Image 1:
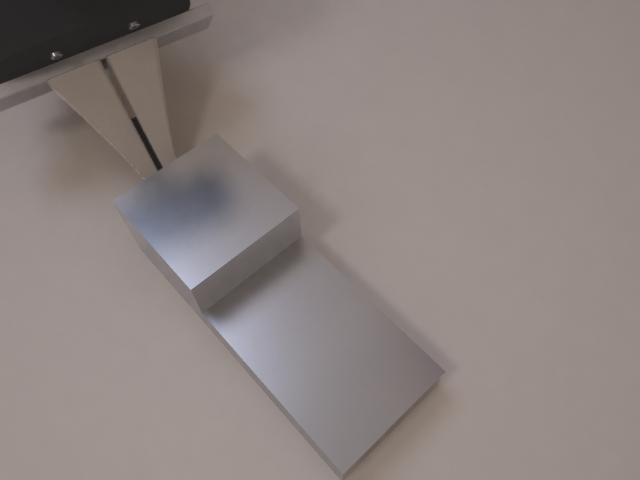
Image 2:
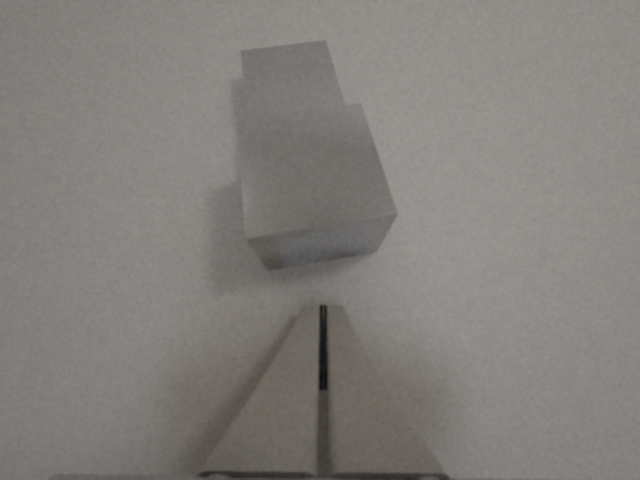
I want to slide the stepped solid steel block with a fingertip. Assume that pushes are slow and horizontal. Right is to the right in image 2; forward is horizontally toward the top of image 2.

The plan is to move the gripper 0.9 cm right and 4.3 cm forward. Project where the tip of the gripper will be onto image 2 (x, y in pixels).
(342, 219)

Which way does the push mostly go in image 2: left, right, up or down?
up

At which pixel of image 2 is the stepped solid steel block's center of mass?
(303, 150)

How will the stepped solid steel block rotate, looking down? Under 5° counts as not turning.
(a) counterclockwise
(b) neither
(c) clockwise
a
